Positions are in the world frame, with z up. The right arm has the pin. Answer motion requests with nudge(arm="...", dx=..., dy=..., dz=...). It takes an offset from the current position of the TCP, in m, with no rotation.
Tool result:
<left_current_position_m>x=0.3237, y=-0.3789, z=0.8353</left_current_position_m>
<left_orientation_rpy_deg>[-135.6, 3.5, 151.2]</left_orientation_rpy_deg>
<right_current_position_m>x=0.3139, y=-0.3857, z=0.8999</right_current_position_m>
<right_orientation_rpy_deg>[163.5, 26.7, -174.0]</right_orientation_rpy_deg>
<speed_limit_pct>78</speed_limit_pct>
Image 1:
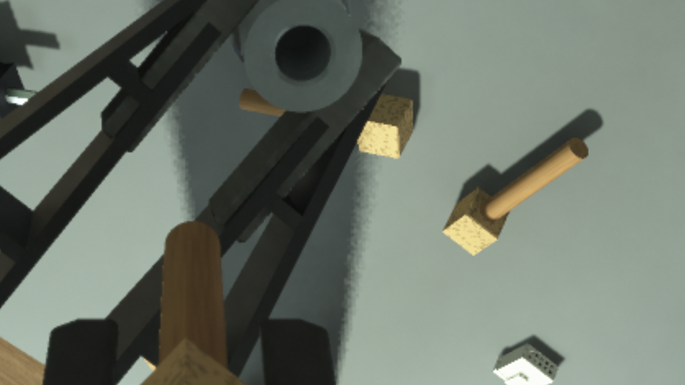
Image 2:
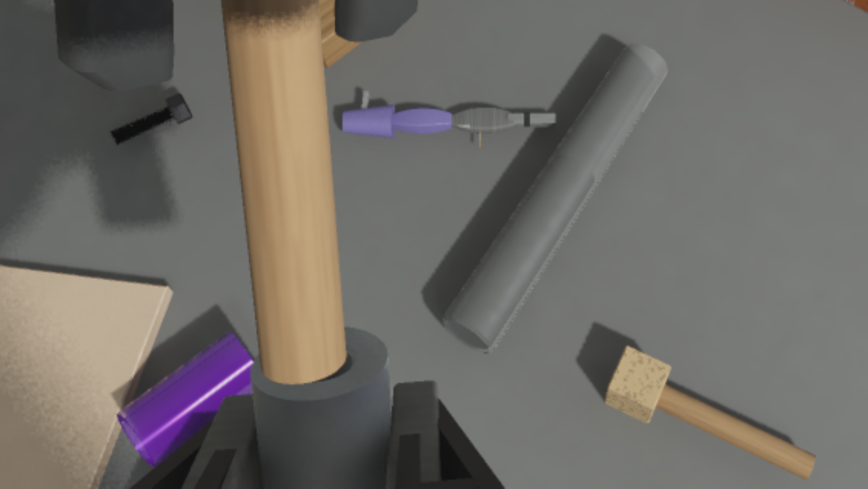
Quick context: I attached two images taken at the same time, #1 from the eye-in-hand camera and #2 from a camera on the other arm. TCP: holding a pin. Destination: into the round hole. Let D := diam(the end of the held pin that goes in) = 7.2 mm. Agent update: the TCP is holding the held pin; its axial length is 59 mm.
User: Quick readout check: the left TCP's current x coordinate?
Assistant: 0.3237

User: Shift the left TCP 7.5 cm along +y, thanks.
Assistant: nudge(arm="left", dx=0.0000, dy=0.0750, dz=0.0000)
